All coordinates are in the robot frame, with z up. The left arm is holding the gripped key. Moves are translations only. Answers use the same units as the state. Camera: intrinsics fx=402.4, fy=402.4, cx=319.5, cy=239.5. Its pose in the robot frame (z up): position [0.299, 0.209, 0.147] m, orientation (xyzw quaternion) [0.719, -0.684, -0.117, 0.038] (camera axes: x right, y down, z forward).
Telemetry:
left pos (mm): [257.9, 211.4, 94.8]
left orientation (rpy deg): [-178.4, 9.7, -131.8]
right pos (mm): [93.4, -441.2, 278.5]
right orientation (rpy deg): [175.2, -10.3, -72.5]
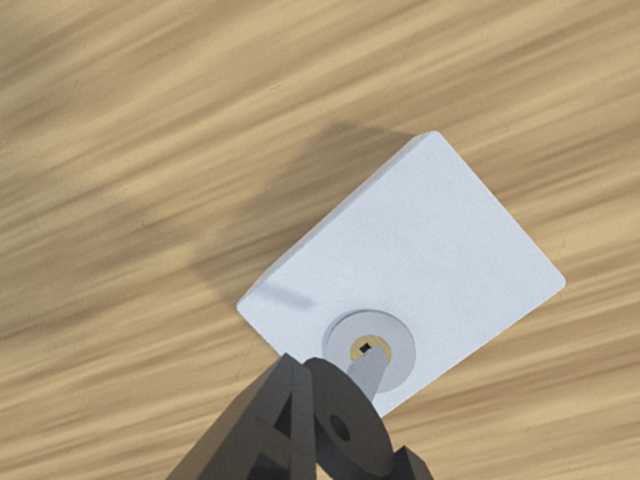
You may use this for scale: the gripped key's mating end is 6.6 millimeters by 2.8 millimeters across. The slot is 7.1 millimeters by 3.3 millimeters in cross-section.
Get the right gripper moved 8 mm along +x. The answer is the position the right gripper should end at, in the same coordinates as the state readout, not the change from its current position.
[101.4, -441.2, 278.5]
